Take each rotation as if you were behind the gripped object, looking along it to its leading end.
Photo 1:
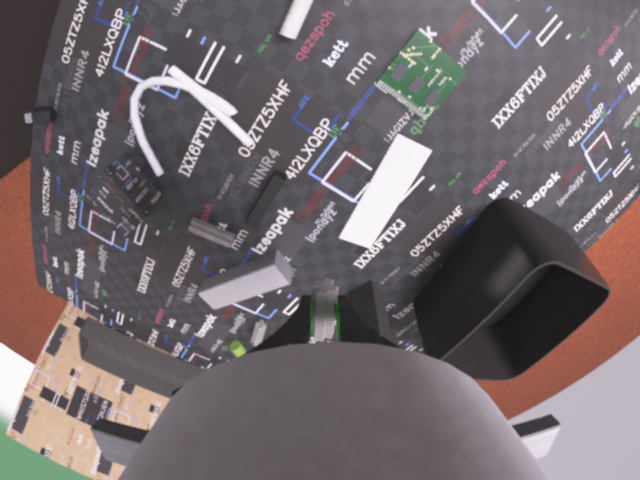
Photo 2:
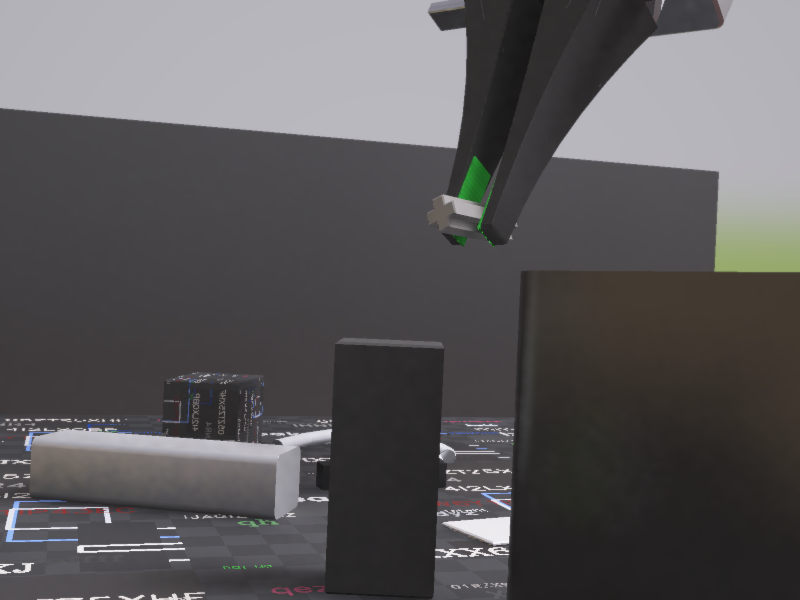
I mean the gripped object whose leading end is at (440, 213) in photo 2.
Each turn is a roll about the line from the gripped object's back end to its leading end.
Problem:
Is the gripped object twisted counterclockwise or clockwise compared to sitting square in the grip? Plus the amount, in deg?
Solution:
clockwise, 21°
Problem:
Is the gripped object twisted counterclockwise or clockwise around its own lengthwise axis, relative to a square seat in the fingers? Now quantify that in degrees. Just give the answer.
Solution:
clockwise, 21°
